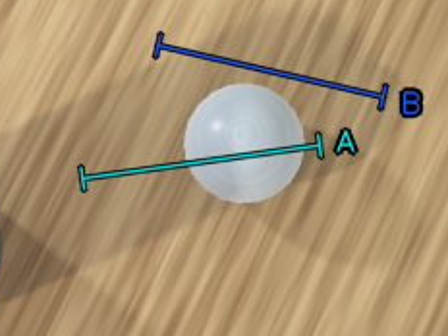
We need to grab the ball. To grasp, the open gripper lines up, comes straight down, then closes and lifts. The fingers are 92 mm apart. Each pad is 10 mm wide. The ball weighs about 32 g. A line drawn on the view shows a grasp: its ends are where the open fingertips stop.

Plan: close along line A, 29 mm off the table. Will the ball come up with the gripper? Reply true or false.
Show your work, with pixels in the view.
Open fingertips: [82, 178] and [319, 145]
Way in: clear.
The fingers overlap it by 18 mm from their tips.
Width at the pads: 45 mm
Once gripped, the pads press on it about 10° from head-on.
Weight: about 32 g
Center of mass: [244, 143], 6 mm horizontally from the middle of where it's gripped
The pads can hold that.
Answer: true
